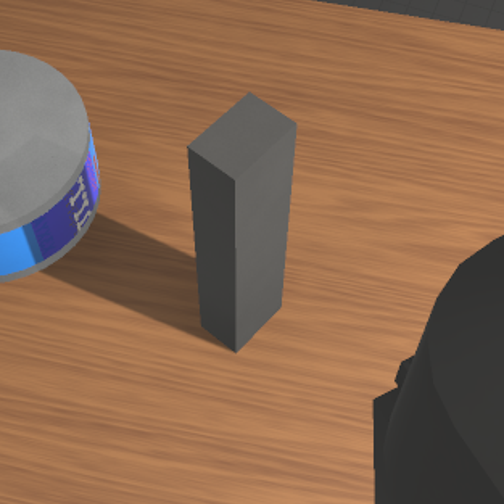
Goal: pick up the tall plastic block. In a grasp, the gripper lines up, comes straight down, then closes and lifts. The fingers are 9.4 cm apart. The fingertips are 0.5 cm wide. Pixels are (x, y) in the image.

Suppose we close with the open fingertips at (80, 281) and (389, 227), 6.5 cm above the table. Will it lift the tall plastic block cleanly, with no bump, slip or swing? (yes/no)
no
